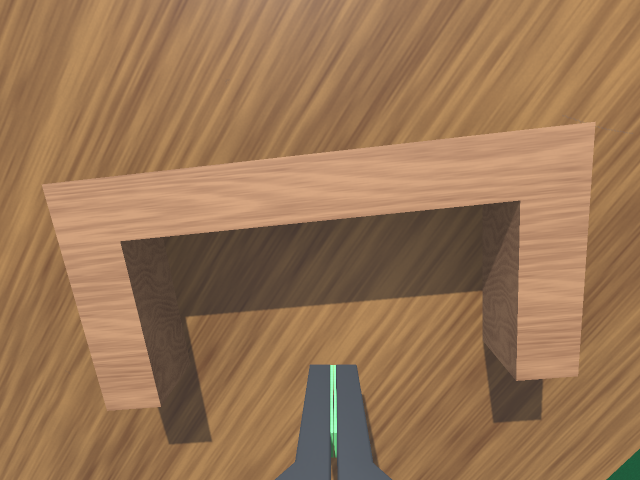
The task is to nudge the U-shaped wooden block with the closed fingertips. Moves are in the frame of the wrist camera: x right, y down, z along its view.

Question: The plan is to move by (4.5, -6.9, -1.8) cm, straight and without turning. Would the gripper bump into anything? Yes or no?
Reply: Yes

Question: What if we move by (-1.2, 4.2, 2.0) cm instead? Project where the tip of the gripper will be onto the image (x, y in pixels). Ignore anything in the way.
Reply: (303, 457)

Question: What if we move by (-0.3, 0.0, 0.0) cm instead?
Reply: (325, 376)
